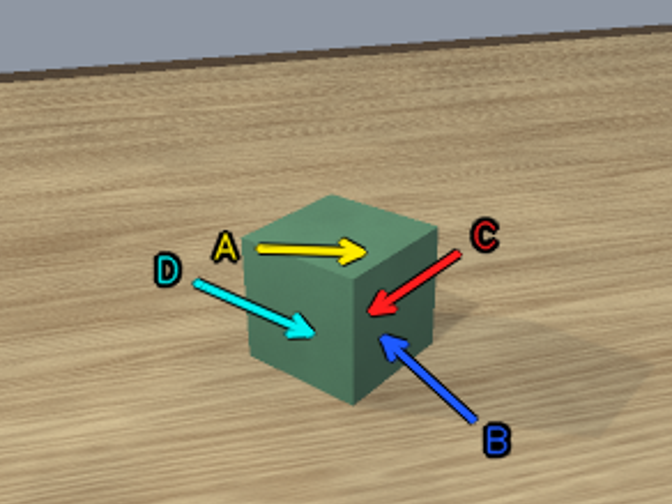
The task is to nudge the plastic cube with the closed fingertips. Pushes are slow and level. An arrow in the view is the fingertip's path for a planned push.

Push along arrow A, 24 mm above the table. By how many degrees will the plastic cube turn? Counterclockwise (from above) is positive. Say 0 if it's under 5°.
-38
